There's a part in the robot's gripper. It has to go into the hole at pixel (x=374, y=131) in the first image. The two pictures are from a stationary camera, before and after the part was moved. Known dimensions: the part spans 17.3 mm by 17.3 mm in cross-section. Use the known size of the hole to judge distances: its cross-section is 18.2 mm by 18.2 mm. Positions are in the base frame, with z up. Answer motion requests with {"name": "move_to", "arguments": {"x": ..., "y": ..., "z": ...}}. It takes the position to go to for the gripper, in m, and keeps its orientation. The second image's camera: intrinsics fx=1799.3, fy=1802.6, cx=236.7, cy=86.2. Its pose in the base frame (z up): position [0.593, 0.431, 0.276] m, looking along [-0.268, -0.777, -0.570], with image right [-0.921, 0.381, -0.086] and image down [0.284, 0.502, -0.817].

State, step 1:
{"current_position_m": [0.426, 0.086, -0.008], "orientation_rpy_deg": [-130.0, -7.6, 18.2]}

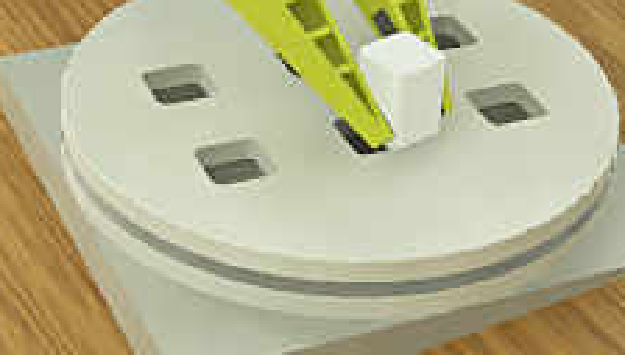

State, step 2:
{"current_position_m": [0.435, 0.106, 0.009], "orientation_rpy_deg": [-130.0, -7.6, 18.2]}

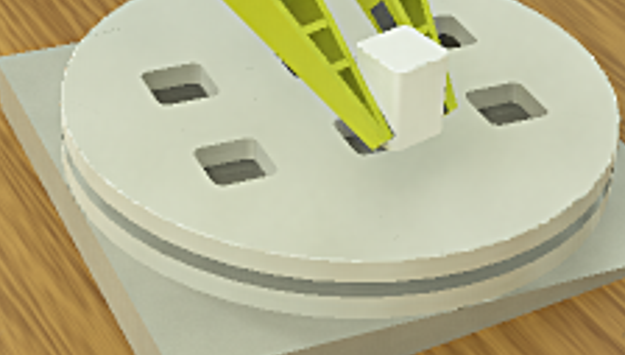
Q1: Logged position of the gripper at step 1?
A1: [0.426, 0.086, -0.008]
